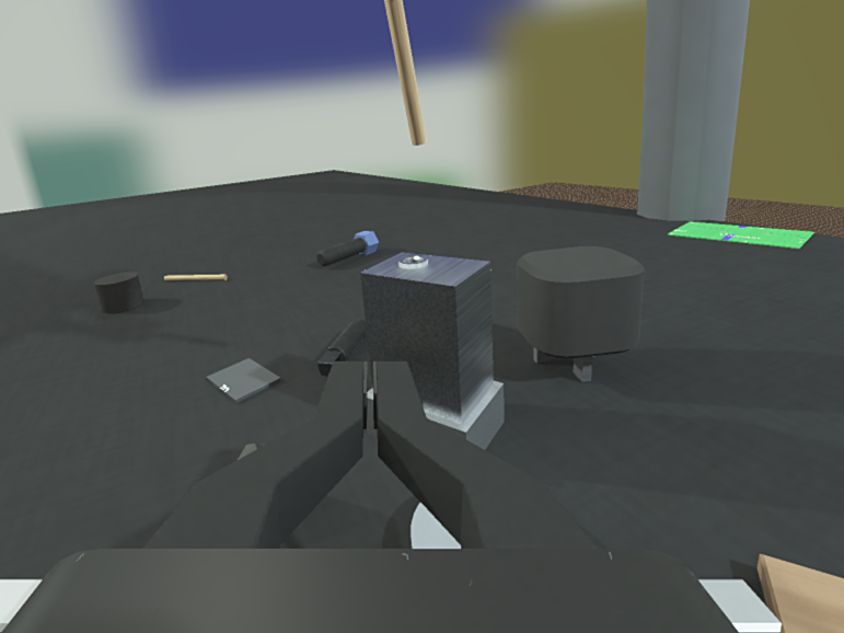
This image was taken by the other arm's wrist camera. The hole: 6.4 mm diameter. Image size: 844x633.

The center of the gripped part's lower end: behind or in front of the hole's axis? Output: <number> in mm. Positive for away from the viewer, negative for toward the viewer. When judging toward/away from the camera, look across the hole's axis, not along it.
-1.3
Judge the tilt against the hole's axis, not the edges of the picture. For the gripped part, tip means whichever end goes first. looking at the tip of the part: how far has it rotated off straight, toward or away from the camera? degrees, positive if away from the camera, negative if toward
+16°
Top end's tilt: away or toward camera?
toward
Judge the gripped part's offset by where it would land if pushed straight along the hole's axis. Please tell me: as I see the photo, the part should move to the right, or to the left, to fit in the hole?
To the left
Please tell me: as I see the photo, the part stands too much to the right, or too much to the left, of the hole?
Too much to the right
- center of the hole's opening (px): (413, 259)
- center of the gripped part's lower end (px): (419, 142)
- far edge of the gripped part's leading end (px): (418, 140)
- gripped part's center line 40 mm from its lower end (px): (395, 9)
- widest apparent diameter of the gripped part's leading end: 15 px
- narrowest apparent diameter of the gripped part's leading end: 5 px
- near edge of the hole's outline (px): (413, 262)
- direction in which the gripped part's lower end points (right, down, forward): [0.23, 0.83, 0.50]
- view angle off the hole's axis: 73°
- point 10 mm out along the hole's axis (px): (411, 232)
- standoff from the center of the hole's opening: 40.8 mm
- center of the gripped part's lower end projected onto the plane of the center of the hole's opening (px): (426, 260)
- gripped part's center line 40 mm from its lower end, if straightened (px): (410, 10)
